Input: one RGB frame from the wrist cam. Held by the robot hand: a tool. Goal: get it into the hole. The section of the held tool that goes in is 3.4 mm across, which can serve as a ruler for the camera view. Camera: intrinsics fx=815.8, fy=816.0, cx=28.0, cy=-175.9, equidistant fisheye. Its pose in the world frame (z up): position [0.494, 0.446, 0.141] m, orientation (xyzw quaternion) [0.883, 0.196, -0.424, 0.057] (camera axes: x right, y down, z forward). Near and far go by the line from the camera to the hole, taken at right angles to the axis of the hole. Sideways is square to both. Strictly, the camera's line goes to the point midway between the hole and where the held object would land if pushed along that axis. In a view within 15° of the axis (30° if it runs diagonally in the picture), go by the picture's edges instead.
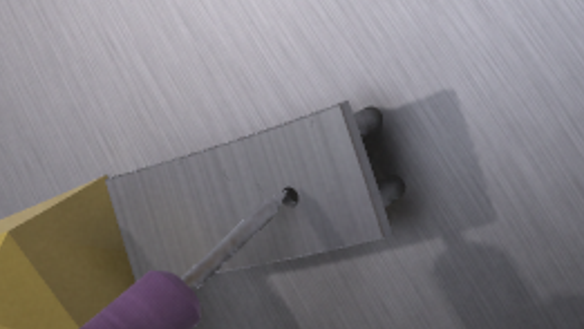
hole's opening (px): (289, 197)
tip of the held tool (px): (286, 190)
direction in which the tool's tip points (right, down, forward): [0.77, -0.46, 0.44]
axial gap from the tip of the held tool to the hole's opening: 2.1 mm
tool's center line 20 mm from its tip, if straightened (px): (217, 223)
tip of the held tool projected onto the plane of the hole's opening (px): (292, 187)

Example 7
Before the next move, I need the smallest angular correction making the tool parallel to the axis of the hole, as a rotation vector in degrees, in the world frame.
[-32, -4, 0]

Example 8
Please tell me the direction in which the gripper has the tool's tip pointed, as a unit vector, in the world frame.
[-0.06, 0.54, -0.84]

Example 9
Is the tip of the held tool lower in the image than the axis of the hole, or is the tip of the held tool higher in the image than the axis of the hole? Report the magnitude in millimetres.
1.4 mm higher

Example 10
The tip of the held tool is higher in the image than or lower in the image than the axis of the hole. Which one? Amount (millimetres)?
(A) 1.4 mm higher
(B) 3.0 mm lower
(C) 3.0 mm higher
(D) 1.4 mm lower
A

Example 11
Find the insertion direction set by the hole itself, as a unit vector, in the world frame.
[0.00, 0.00, -1.00]

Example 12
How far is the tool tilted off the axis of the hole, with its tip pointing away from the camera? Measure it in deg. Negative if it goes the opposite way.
-28

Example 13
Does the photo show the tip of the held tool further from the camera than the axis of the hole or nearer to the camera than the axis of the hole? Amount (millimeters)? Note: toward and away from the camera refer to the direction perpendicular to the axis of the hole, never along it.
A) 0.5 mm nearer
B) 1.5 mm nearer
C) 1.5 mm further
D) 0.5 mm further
B

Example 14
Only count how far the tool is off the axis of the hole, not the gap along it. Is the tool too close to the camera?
Yes.

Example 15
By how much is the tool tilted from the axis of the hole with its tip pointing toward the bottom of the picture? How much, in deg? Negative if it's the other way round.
-18
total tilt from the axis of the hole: 33 degrees
